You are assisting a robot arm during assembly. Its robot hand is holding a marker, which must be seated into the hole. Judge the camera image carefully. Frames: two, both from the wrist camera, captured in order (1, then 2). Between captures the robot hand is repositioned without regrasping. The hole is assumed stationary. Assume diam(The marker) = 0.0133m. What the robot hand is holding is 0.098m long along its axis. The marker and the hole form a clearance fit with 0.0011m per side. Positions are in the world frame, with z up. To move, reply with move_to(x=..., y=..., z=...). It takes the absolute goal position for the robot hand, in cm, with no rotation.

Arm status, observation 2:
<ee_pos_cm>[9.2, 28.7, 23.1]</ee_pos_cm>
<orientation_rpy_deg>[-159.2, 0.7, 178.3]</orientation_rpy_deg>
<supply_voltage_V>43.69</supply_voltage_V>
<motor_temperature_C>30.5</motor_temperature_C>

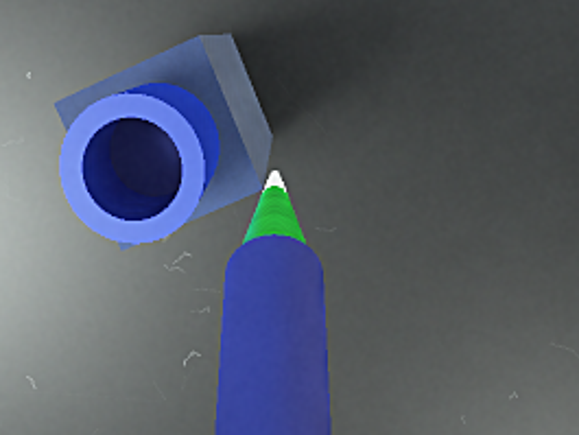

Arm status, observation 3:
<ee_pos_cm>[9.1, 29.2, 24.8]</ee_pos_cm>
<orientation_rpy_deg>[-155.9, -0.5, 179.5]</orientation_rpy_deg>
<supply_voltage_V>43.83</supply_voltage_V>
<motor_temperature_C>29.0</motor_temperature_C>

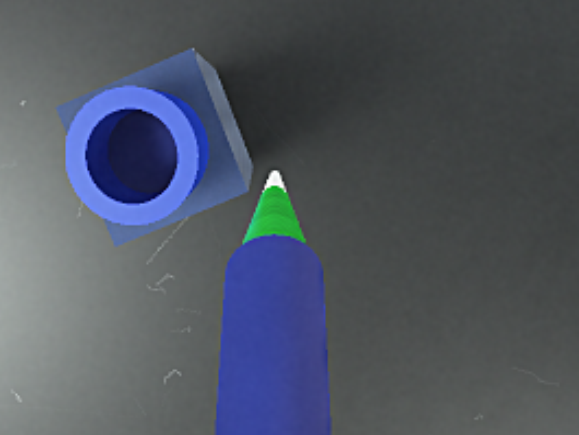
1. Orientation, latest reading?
[-155.9, -0.5, 179.5]
